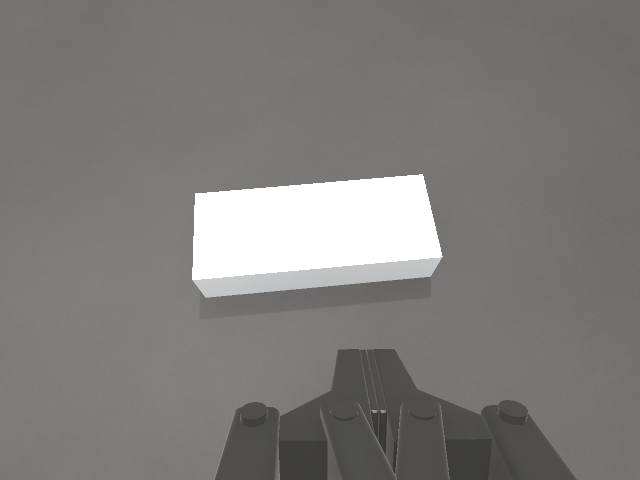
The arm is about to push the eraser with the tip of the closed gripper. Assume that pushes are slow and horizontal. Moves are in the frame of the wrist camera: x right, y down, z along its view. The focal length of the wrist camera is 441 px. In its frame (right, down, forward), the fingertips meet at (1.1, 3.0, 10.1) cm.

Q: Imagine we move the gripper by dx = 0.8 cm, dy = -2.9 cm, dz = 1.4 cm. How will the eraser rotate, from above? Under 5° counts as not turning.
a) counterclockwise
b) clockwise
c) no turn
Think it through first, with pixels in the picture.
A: The push goes from (366, 371) to (391, 242).
In the picture, it goes mostly up.
The center of mass is at (314, 235).
The push's line passes right of the center of mass.
Pushing up, right of the center of mass, turns it counterclockwise.
Answer: a
